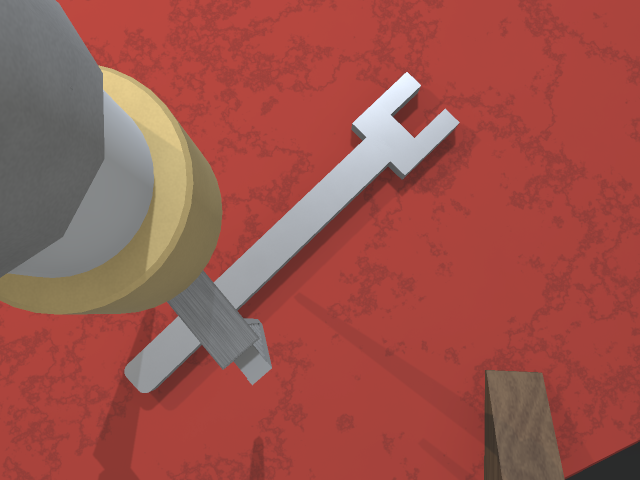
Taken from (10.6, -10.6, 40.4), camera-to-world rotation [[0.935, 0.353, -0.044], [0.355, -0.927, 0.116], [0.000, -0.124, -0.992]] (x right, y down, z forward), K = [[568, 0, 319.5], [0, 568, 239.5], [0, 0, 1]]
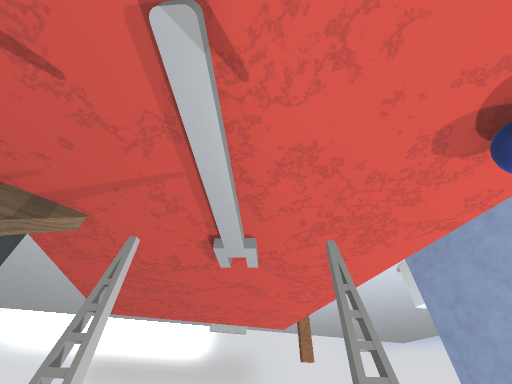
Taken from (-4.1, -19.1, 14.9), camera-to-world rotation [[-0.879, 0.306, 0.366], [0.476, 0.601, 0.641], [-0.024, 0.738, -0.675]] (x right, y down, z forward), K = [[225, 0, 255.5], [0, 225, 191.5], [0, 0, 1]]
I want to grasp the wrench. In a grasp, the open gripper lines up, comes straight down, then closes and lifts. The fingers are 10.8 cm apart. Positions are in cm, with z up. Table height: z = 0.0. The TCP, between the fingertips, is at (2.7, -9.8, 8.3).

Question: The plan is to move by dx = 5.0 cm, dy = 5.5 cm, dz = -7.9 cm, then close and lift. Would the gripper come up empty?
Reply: No.

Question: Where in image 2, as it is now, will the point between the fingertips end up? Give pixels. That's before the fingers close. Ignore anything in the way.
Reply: (227, 209)
